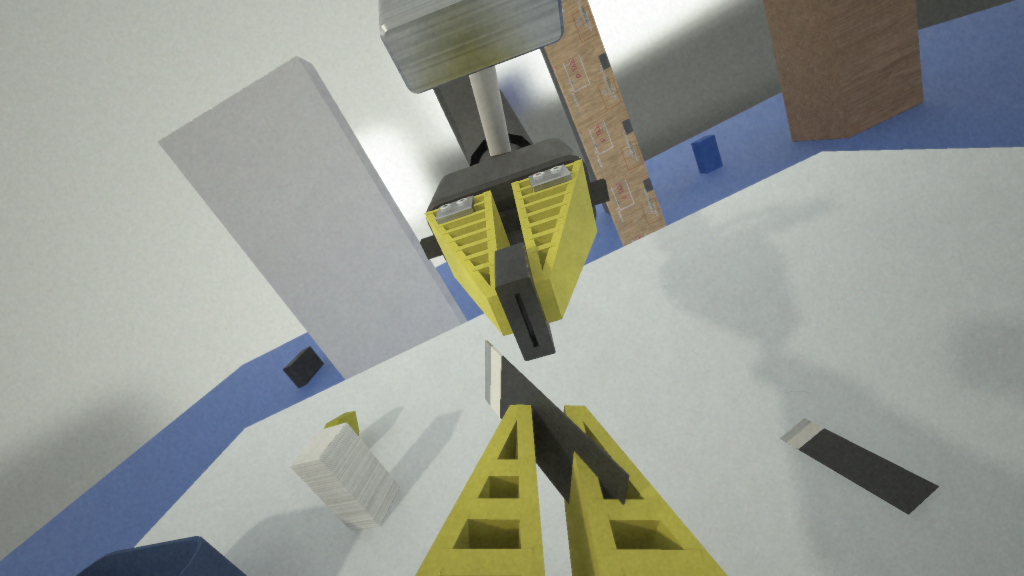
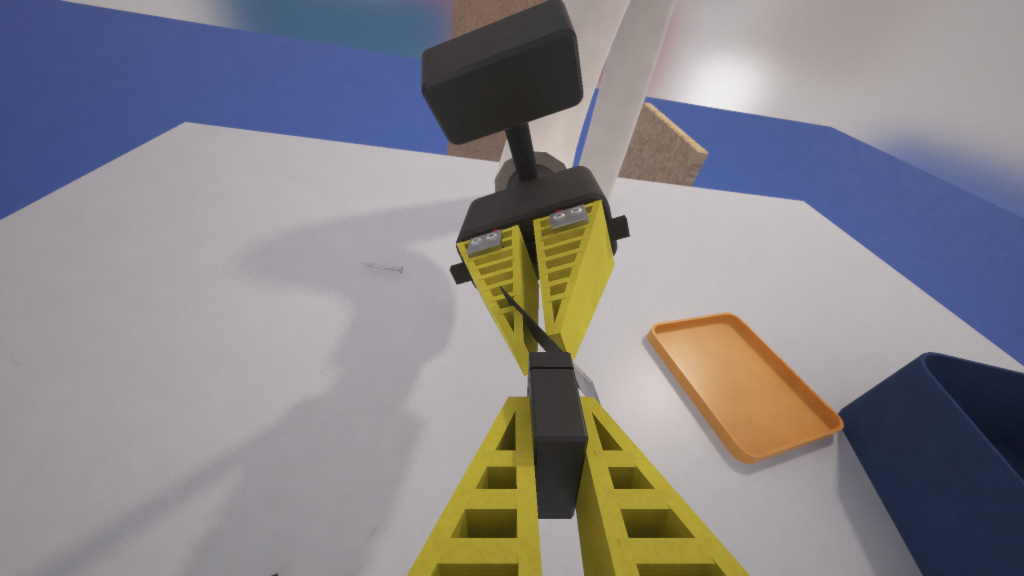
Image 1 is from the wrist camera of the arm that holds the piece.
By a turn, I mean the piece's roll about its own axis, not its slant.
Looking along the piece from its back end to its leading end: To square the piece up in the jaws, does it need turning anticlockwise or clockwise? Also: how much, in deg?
0 deg
